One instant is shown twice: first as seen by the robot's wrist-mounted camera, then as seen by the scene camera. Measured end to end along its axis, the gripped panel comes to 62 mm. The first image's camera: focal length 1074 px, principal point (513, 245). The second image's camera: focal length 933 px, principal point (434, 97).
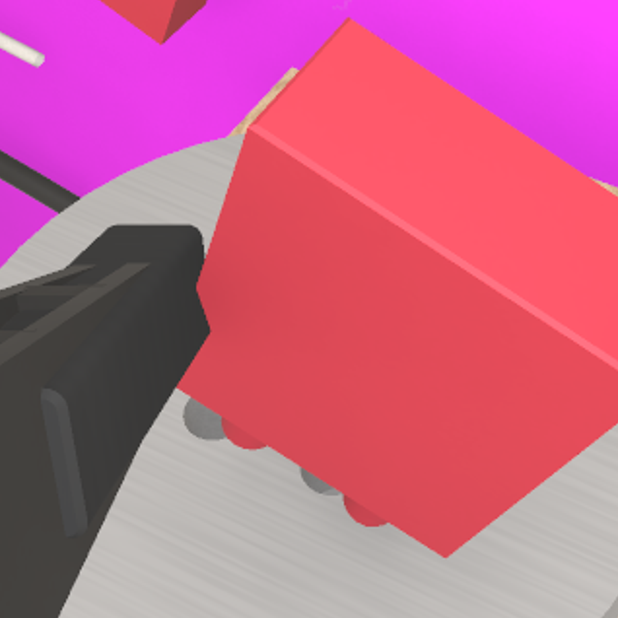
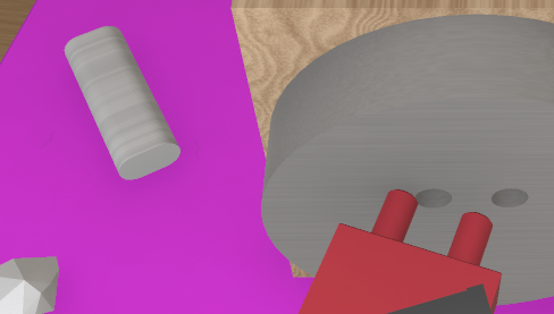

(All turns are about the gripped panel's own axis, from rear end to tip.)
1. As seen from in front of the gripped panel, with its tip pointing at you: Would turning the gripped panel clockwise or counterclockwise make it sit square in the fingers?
Clockwise
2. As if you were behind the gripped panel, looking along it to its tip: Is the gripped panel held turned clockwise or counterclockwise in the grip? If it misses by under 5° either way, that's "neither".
Clockwise
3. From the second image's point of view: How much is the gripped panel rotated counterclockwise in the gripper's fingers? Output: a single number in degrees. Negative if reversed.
-26
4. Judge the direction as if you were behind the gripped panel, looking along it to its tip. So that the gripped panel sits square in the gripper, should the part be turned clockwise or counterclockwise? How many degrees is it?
Counterclockwise, 26°
